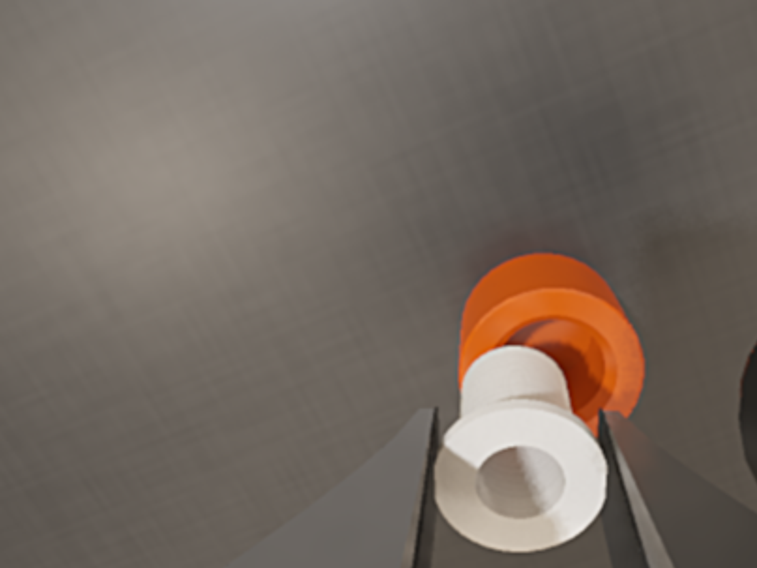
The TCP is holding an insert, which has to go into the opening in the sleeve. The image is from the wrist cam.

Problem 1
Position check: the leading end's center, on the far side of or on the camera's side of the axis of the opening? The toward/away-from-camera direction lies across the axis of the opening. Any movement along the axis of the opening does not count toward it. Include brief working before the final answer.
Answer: Leading end at (513,392), opening at (551,375)
Gap along the axis ≈ 7.8 mm
Pushed straight in, it lands at (511,368)
Its miss has a component of 13.2 px towards the camera
Scale that way ≈ 4.68 px/mm
Offset = 13.2 / 4.68 = 2.8 mm
Answer: camera's side
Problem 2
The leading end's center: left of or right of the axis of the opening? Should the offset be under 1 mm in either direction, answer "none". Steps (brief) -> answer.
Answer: Leading end at (513,392), opening at (551,375)
Gap along the axis ≈ 7.8 mm
Pushed straight in, it lands at (511,368)
Its miss has a component of 38.6 px left
Scale that way ≈ 5.24 px/mm
Offset = 38.6 / 5.24 = 7.4 mm
Answer: left
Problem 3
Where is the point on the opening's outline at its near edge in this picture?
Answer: (543,325)
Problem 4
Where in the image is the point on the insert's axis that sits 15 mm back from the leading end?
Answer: (518,454)
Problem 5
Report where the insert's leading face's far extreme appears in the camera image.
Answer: (521,435)
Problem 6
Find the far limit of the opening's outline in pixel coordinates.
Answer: (559,423)
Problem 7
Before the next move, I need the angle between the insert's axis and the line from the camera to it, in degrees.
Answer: 36°
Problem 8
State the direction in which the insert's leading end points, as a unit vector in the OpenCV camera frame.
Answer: [0.01, -0.28, 0.96]
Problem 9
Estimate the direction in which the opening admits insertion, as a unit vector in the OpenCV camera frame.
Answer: [-0.01, -0.24, 0.97]
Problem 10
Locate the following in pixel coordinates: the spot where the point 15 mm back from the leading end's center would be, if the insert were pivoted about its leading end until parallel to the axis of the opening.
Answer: (520,450)
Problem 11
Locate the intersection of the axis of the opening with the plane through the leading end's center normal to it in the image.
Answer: (557,399)
